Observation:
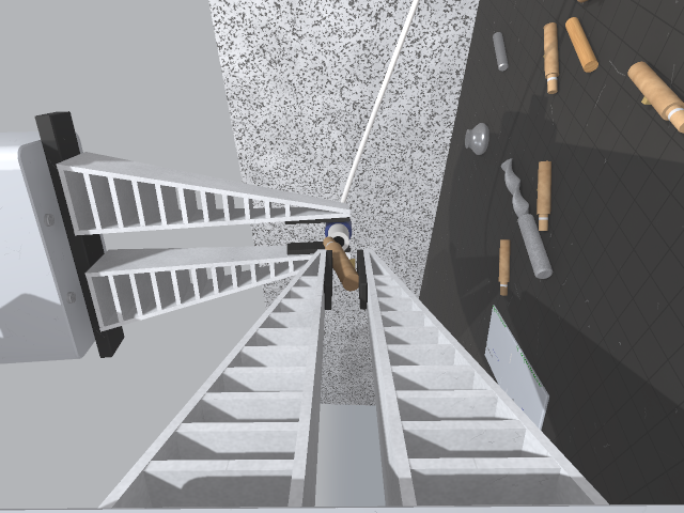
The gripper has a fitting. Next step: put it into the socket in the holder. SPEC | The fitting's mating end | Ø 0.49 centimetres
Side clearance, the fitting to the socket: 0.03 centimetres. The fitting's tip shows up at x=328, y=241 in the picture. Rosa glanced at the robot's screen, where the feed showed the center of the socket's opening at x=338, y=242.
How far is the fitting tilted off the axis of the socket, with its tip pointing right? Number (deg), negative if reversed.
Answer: -13
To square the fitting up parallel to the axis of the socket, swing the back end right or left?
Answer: left
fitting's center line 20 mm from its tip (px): x=339, y=260
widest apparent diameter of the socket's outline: 13 px
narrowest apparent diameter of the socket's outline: 12 px
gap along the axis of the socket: 0.7 mm
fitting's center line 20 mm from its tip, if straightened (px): x=327, y=260
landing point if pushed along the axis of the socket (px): x=328, y=241
